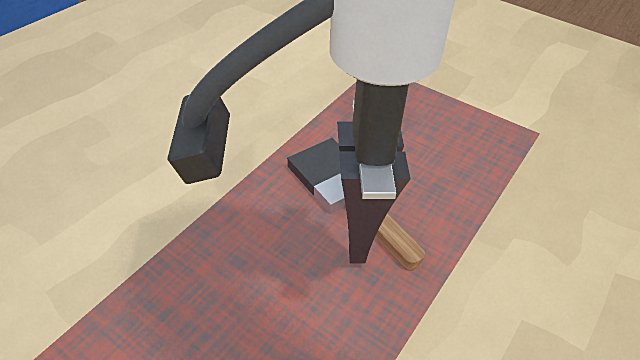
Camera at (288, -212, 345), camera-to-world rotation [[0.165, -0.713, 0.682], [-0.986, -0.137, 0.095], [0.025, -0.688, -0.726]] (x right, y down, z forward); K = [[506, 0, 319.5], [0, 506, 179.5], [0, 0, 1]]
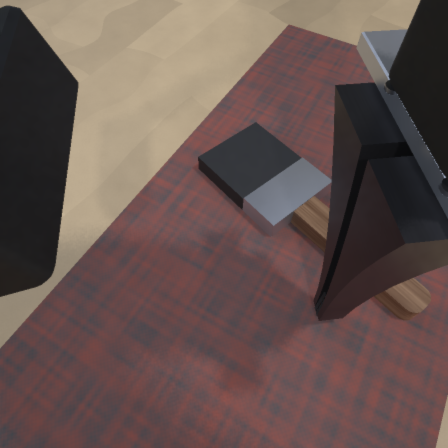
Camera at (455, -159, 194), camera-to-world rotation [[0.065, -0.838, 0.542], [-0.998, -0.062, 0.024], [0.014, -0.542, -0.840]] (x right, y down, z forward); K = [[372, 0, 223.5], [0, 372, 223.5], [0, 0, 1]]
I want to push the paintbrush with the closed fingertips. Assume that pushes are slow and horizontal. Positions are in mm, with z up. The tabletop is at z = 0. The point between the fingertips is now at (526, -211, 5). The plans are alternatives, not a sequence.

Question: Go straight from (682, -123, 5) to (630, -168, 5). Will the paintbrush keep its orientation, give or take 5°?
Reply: Yes.

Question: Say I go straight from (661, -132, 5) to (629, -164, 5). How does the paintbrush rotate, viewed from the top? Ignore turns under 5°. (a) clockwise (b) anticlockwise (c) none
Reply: c

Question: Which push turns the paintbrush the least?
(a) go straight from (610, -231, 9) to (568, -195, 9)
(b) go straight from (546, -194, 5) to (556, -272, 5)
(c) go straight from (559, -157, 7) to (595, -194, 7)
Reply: (c)

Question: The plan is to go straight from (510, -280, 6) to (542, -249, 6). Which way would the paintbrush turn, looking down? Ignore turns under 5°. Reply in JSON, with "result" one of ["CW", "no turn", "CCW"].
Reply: {"result": "no turn"}

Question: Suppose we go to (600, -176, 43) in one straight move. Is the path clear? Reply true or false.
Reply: true

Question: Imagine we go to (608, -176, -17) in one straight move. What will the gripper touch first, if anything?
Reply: The table

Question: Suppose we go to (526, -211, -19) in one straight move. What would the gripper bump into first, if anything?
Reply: The table

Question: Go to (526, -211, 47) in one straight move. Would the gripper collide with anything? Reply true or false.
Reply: false
